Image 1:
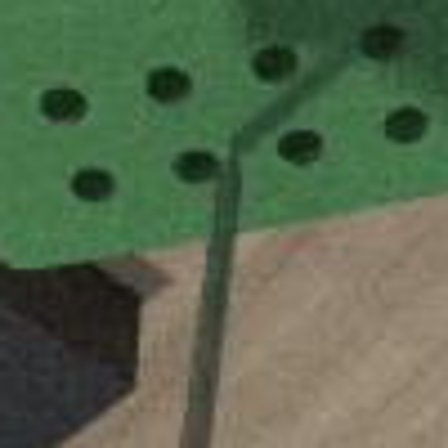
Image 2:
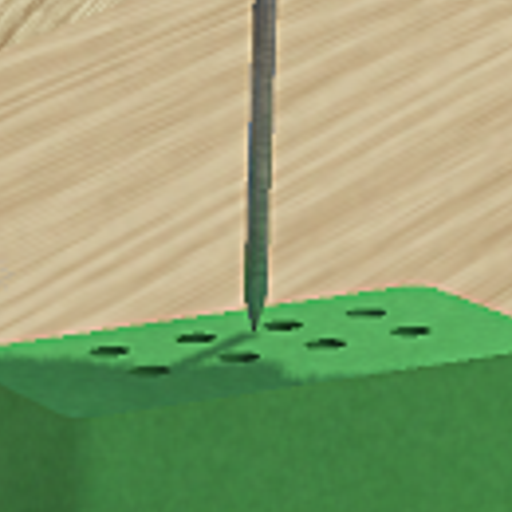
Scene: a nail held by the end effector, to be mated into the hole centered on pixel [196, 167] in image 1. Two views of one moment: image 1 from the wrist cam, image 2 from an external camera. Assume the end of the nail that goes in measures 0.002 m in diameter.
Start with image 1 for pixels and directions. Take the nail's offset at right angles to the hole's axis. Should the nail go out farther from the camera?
Yes

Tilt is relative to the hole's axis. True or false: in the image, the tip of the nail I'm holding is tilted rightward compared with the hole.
True

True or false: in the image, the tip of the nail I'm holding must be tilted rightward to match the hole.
False

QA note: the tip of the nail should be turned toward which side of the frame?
Left

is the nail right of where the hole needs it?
yes

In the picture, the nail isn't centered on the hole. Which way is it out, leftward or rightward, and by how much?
Rightward, 3 mm

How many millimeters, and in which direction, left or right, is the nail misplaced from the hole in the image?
3 mm, right
